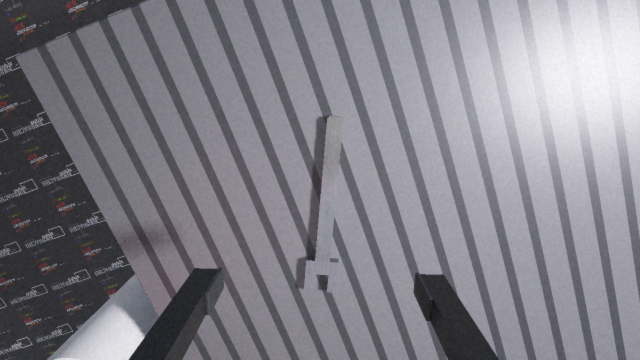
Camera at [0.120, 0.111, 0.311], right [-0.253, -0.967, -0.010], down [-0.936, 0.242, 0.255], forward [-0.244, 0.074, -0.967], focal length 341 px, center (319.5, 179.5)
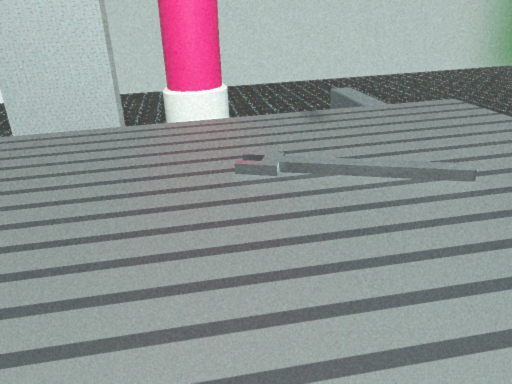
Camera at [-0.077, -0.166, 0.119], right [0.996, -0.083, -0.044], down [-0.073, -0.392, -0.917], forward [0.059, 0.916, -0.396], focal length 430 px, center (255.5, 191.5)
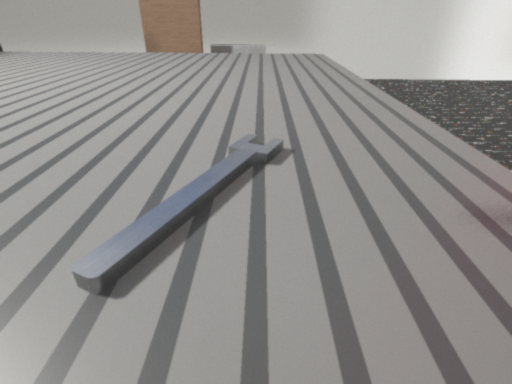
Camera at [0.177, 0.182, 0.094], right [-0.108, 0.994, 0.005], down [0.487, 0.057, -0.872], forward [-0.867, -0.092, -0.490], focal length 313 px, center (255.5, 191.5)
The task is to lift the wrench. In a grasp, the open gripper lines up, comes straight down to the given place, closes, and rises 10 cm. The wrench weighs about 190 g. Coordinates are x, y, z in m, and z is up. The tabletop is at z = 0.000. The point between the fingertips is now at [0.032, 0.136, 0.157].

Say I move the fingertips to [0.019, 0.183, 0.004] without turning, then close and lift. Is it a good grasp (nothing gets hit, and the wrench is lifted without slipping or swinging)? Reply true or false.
false
